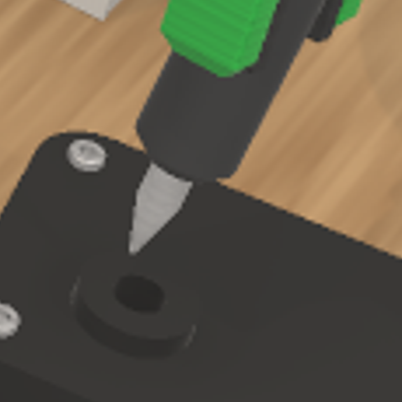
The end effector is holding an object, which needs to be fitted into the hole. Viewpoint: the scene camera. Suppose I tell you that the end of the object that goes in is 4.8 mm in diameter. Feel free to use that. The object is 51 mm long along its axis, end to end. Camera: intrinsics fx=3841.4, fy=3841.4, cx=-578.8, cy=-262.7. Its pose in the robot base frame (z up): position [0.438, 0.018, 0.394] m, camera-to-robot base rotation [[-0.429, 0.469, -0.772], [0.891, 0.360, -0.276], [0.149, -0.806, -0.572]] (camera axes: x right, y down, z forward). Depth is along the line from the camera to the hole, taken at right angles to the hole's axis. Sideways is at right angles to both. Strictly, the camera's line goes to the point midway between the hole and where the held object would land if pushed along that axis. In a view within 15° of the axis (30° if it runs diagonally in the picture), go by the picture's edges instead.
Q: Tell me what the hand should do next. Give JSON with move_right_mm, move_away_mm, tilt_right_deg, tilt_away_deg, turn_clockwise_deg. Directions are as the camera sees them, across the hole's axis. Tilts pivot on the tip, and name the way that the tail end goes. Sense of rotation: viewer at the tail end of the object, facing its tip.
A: {"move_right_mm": 2.3, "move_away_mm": -2.4, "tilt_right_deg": -7, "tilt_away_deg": -9, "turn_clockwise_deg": 0}
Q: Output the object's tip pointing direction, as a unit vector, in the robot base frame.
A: [0.17, -0.10, -0.98]
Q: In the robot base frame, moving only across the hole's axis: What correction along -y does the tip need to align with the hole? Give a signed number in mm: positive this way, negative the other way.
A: -2.4
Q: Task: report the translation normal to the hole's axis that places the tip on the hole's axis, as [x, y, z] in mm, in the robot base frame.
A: [2.2, 2.4, 0.0]
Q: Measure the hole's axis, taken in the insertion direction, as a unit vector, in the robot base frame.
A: [0.00, 0.00, -1.00]
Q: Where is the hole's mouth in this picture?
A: (139,294)
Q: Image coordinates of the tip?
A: (132,251)
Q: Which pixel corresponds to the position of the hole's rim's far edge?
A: (145,277)
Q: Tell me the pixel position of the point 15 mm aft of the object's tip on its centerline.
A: (186,145)
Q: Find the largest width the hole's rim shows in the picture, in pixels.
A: 55
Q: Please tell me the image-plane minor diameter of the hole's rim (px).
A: 35
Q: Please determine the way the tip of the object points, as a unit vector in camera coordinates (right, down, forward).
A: [-0.31, 0.83, 0.46]
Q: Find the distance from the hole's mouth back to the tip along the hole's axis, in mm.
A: 3.3
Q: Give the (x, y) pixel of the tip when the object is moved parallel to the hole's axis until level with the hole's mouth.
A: (124,273)
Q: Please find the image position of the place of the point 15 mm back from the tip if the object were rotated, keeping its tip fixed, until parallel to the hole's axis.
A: (167,150)
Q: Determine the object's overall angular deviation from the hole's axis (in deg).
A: 11
